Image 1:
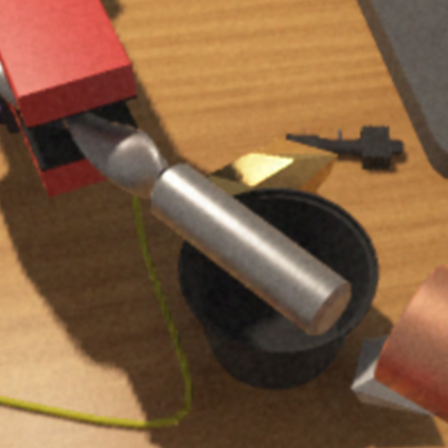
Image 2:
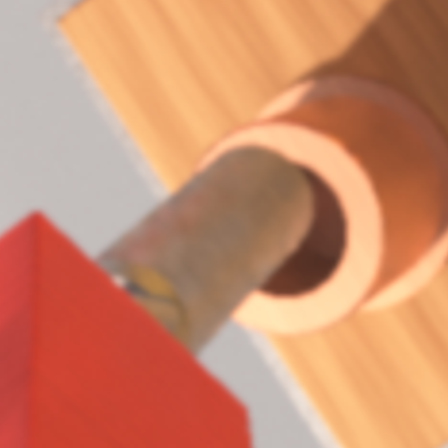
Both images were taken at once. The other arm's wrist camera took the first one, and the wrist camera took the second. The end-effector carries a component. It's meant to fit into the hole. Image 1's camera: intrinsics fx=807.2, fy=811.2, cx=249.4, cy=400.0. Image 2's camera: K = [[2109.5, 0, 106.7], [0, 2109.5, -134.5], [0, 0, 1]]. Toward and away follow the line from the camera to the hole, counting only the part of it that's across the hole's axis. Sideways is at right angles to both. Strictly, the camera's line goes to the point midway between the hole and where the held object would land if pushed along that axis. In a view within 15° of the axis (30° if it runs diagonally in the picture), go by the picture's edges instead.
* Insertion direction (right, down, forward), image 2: [0.38, 0.00, 0.92]
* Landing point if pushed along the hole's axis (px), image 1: (394, 348)
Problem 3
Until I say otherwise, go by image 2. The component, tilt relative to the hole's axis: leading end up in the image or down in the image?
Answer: Up
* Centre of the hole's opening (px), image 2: (280, 228)
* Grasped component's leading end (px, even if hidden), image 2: (258, 198)
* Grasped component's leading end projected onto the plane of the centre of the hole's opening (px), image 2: (296, 180)
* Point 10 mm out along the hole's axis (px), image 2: (247, 246)
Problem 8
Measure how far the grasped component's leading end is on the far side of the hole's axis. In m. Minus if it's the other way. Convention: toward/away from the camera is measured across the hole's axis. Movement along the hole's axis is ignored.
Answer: -0.004
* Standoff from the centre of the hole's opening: 0.012 m
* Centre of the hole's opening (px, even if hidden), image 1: (407, 322)
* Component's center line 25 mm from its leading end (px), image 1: (224, 230)
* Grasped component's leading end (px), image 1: (334, 312)
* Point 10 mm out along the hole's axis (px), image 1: (355, 292)
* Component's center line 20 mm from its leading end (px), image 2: (193, 260)
